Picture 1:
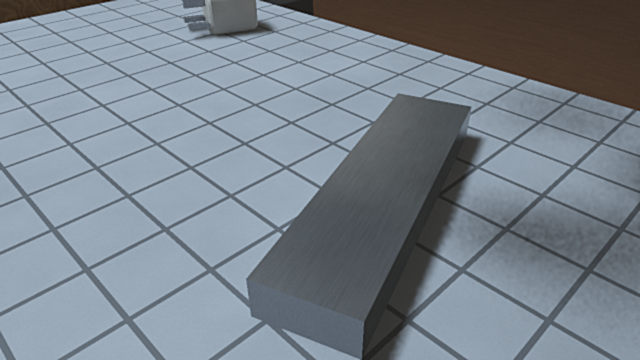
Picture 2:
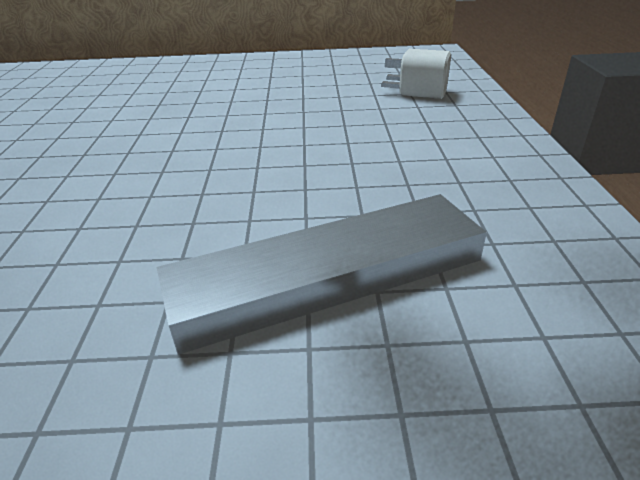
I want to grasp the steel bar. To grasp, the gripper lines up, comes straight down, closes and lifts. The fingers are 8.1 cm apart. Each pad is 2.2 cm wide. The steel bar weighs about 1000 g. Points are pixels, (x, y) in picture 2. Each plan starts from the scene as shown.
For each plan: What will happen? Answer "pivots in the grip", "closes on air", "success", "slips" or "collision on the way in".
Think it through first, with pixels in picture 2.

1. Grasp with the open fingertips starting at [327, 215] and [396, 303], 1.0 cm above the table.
Way in: clear.
The fingers overlap it by 0.9 cm from their tips.
Width at the pads: 4.2 cm
Once gripped, the pads press on it head-on.
Weight: about 1000 g
Center of mass: [327, 263], 1.7 cm horizontally from the middle of where it's gripped
The pads can hold that.
Answer: success

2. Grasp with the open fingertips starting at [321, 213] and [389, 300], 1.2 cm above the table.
Way in: clear.
The fingers overlap it by 0.7 cm from their tips.
Width at the pads: 4.1 cm
Once gripped, the pads press on it head-on.
Weight: about 1000 g
Center of mass: [327, 263], 1.4 cm horizontally from the middle of where it's gripped
The pads can hold that.
Answer: success

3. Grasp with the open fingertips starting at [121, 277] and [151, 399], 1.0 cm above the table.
Way in: clear.
Between the pads: nothing. They close 0.3 cm to the side of it.
Answer: closes on air
